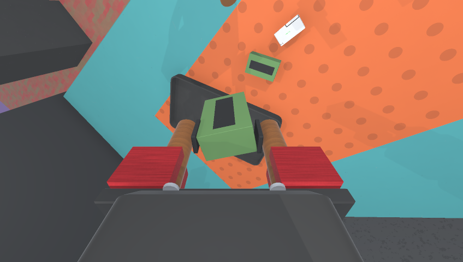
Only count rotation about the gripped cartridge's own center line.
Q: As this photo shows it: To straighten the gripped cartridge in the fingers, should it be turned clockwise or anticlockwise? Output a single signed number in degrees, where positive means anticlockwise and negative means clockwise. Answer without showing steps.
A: -13
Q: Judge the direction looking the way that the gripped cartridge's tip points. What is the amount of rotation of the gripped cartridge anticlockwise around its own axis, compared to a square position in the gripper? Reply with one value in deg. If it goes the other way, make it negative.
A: 13
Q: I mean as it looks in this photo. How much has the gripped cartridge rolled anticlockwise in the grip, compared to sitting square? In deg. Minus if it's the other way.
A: 13
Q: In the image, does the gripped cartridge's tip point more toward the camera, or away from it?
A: away
